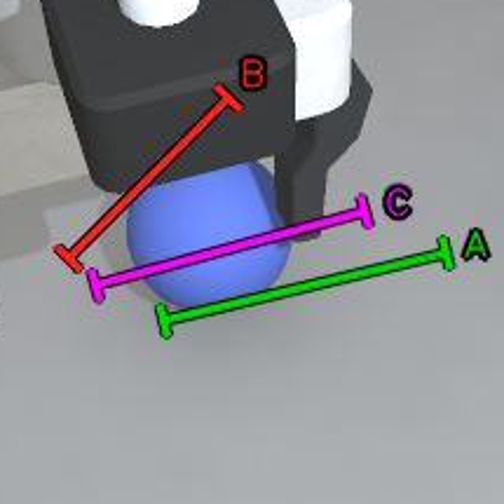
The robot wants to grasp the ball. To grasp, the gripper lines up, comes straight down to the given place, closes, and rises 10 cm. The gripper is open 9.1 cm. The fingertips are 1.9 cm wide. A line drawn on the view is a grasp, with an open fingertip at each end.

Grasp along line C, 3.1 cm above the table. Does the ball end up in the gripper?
Yes
